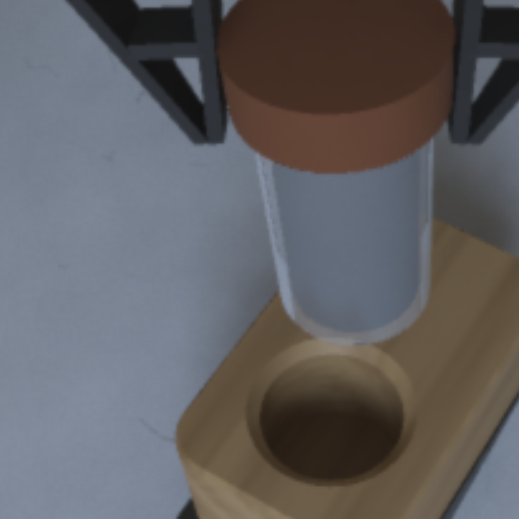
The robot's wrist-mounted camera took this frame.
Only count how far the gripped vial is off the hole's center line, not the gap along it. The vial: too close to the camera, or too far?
Too far

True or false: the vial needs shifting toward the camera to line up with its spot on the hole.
True

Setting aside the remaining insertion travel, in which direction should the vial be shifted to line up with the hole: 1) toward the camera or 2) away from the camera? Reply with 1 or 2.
1

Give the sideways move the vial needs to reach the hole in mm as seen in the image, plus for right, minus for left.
-3.9 mm

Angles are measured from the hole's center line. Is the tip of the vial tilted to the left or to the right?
The tip is tilted to the right.

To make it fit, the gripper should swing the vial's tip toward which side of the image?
Left
